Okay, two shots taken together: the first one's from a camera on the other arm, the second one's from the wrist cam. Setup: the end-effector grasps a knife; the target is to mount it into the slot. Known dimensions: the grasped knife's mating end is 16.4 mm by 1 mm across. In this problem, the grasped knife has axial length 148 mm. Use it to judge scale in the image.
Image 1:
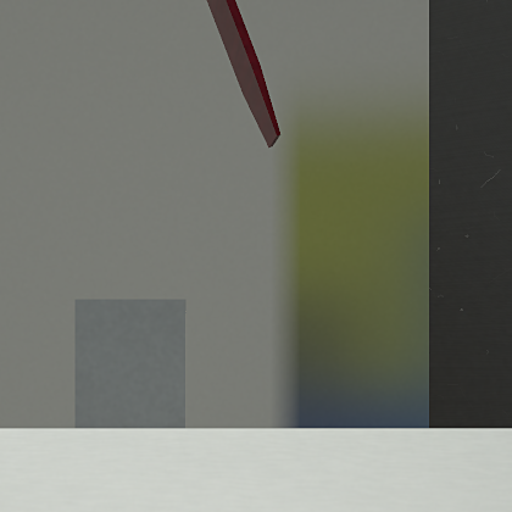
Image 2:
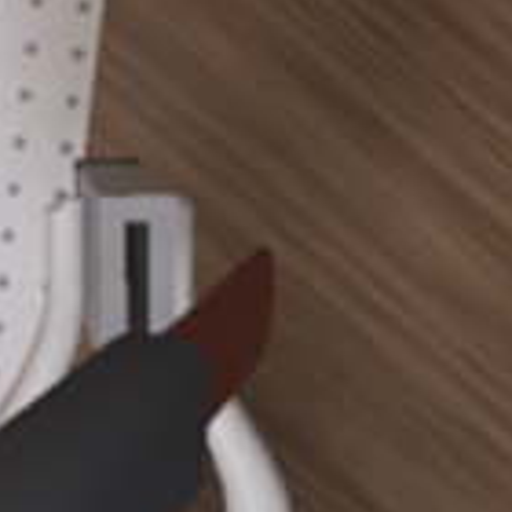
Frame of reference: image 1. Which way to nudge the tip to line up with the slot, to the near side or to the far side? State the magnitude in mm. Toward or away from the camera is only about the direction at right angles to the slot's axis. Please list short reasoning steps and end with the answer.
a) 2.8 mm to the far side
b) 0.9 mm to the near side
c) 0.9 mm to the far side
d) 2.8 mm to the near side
Image 1: tip at (274, 141), slot at (130, 299)
Image 2: tip at (272, 291), slot at (137, 280)
Let g be the gap along the axis, d the offset away from image 1's camera, and s the offset to the right in image 1
s ≈ 17.7 mm
In image 1 it looks 19.6 mm out along the axis: 1.0 g = 19.6
In image 2 it looks 11.8 mm out along the axis: 0.23 g - 0.81 d + 0.54 s = 11.8
Solving: g = 19.6 mm, d = 2.8 mm
Answer: d
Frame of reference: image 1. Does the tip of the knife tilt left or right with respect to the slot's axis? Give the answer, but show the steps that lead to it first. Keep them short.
Tip at (274, 141)
10 mm back along its center line: (245, 65)
If it were straight, that would be at (274, 59)
The difference has a component of 29.5 px left
At about 8.14 px/mm, that's 29.5 / 8.14 = 3.6 mm
Its rear end leans asin(3.6 / 10) = 21° that way, so its tip points right
Answer: right
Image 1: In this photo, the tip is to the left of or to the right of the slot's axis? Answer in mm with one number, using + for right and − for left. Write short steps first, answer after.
Tip at (274, 141), slot at (130, 299)
Gap along the axis ≈ 19.6 mm
Pushed straight in, it lands at (273, 299)
Its miss has a component of 143.6 px right
Scale that way ≈ 8.11 px/mm
Offset = 143.6 / 8.11 = 17.7 mm
Answer: 17.7
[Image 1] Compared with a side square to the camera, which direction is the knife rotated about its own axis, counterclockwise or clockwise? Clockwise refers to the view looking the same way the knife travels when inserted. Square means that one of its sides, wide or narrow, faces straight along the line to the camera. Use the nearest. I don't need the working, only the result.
counterclockwise
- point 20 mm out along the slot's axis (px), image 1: (130, 136)
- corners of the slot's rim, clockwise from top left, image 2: (124, 222), (149, 221), (150, 338), (125, 338)
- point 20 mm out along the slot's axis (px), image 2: (153, 306)
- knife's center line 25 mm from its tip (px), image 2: (240, 325)
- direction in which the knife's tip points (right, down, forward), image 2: [0.36, -0.16, 0.92]
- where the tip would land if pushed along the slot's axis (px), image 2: (247, 267)
